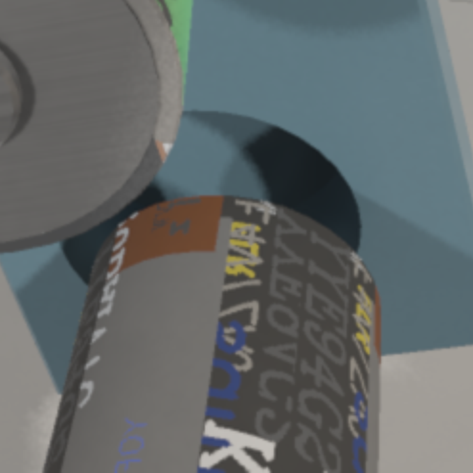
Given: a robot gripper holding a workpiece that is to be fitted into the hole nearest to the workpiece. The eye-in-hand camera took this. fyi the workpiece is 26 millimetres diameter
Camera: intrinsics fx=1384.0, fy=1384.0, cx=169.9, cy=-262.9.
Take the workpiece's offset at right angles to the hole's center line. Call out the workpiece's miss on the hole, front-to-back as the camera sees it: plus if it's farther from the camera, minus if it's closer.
+3 mm

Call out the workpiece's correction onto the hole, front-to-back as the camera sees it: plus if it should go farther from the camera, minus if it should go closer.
-3 mm

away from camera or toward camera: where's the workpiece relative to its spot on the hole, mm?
away from camera, 3 mm

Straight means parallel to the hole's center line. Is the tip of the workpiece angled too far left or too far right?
Too far right

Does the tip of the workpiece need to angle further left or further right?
Further left

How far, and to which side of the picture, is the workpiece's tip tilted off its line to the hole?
4.6° to the right

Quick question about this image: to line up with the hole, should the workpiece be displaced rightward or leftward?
It should be displaced leftward.

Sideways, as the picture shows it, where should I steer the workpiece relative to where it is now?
Further left
